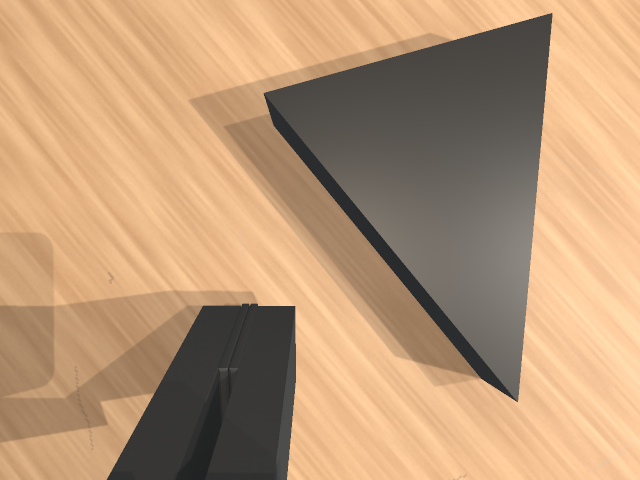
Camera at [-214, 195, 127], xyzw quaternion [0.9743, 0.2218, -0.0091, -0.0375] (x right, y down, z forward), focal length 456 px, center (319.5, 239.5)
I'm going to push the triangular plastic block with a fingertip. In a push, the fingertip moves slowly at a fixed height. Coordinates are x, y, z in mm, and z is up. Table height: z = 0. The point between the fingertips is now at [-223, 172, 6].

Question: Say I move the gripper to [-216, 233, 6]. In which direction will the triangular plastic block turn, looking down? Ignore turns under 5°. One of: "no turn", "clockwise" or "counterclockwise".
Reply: clockwise

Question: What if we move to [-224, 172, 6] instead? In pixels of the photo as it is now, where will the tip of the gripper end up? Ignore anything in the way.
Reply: [248, 338]
